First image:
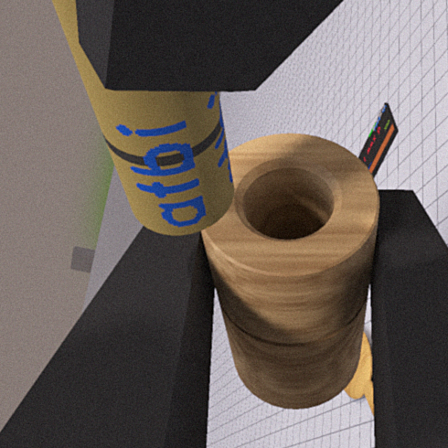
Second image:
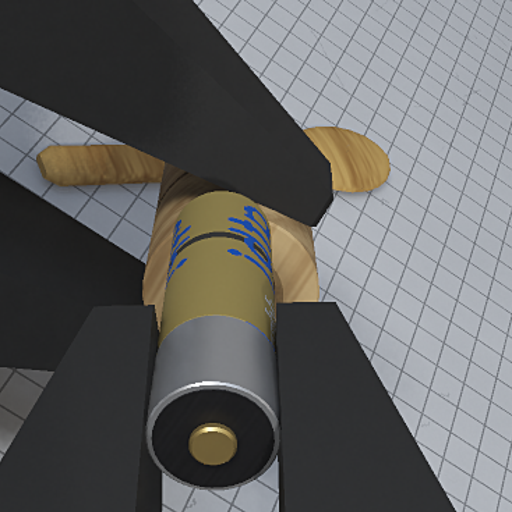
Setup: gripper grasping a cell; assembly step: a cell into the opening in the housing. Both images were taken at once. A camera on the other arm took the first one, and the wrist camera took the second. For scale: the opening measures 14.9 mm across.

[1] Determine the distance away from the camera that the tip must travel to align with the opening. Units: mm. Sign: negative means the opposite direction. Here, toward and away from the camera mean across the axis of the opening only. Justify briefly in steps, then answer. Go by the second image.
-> The second image: tip at (222, 235), opening at (231, 296)
The first image: tip at (183, 195), opening at (288, 197)
Let g be the gap along the axis, d the offset away from the second image's camera, and s the offset to the right in the second image
s ≈ -1.7 mm
In the second image it looks -8.9 mm out along the axis: 0.48 g + 0.88 d + 0.01 s = -8.9
In the first image it looks -14.5 mm across the axis (right is positive): 0.92 d - 0.38 s = -14.5
Solving: g = 11.7 mm, d = -16.5 mm
Answer: 16.5
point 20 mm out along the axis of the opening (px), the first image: (283, 105)
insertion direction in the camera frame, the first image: [0.00, 0.57, 0.82]
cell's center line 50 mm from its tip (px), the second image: (213, 440)
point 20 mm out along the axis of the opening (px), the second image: (229, 360)
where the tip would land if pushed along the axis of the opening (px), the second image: (223, 203)
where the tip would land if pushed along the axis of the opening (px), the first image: (195, 242)

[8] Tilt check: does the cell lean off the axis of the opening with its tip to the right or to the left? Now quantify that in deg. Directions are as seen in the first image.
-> 0°

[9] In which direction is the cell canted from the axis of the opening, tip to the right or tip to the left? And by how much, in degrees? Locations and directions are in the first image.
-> 0°
